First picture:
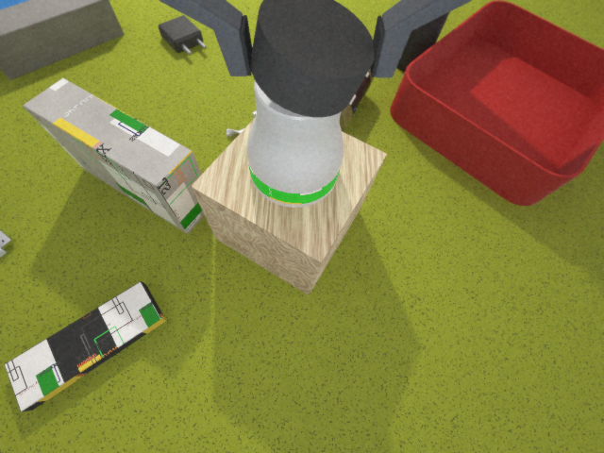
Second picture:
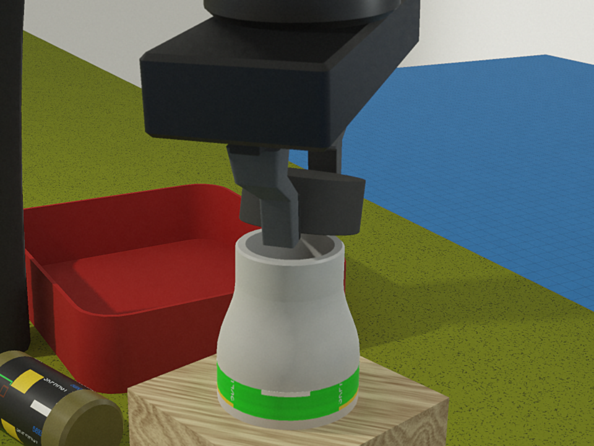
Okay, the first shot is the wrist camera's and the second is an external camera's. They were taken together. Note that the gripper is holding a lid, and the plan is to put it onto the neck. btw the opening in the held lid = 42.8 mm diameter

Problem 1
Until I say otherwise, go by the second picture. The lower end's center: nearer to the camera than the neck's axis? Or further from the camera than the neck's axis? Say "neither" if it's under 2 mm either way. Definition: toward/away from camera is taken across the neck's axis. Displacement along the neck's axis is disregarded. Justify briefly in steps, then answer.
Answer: The second picture: lower end at (299, 225), neck at (290, 243)
The first picture: lower end at (304, 75), neck at (300, 84)
Let g be the gap along the axis, d the offset away from the second picture's camera, and s the offset to the right in the second picture
s ≈ 3.4 mm
In the second picture it looks 7.0 mm out along the axis: 0.94 g + 0.35 d = 7.0
In the first picture it looks 1.3 mm across the axis (right is positive): 0.95 d + 0.31 s = 1.3
Solving: g = 7.4 mm, d = 0.3 mm
=> neither

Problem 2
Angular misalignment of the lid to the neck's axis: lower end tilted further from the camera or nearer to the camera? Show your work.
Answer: If it were straight, the lid would be seen about 71° from end-on
It's seen about 83° from end-on
Its top leans 83 - 71 = 12° further from the camera, so its lower end points nearer to the camera
=> Nearer

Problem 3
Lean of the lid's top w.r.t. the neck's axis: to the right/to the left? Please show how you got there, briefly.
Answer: Lower end at (299, 225)
10 mm back along its center line: (302, 199)
If it were straight, that would be at (299, 200)
The difference has a component of 2.5 px to the right
At about 2.66 px/mm, that's 2.5 / 2.66 = 0.9 mm
Its top leans asin(0.9 / 10) = 5° that way, so its lower end points to the left
=> Right

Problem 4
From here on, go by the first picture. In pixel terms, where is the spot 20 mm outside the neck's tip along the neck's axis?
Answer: (303, 41)

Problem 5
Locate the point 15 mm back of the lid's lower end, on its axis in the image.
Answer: (315, 43)

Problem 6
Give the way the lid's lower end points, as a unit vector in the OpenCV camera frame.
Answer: [-0.29, 0.38, 0.88]

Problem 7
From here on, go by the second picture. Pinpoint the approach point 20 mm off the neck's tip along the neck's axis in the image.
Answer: (290, 193)

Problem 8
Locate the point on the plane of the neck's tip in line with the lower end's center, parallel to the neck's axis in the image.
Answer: (298, 243)

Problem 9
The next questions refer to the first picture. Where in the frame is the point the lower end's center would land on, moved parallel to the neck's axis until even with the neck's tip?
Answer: (302, 89)

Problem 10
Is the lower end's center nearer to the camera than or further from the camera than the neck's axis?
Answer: Nearer

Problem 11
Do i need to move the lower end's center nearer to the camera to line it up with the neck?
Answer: No
